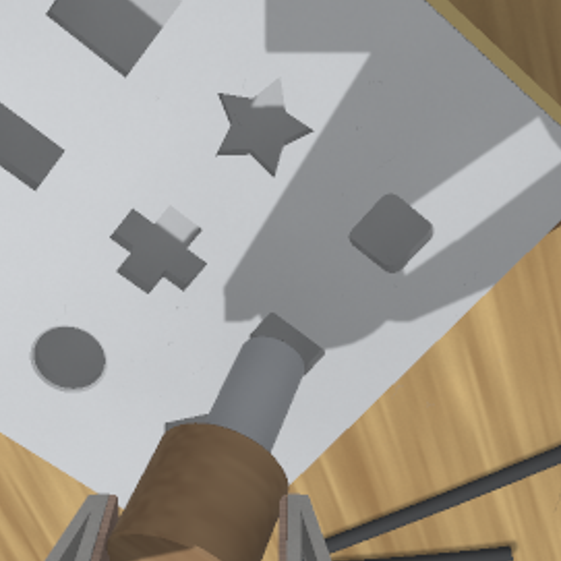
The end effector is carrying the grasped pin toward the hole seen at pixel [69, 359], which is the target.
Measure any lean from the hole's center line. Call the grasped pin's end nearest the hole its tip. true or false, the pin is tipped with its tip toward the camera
true

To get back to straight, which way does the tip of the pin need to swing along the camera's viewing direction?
Away from the camera

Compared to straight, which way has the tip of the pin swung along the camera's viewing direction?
Toward the camera

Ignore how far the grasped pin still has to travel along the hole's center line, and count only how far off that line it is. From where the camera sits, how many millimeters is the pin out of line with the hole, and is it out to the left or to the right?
38.2 mm, to the right

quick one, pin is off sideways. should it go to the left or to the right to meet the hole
to the left

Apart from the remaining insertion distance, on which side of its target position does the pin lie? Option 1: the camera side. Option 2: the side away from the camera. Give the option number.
1

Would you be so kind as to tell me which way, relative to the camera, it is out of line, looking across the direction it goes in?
Toward the camera

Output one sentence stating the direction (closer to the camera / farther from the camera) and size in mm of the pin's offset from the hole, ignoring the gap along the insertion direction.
The pin is 19.7 mm closer to the camera.

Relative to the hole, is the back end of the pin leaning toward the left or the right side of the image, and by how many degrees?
Toward the left side, 12 degrees

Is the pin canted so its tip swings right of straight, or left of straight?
Right
